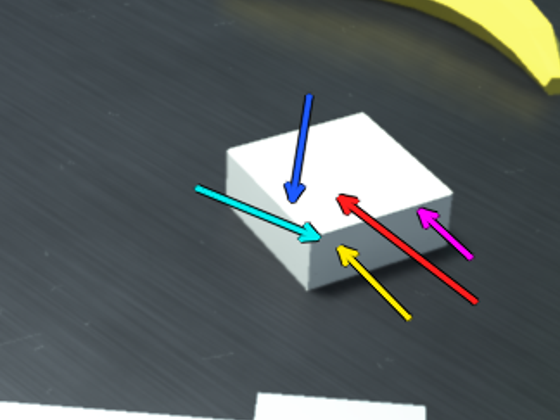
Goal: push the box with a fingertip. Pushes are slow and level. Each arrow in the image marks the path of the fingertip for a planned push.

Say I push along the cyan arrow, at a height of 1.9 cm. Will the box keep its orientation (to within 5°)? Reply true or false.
false
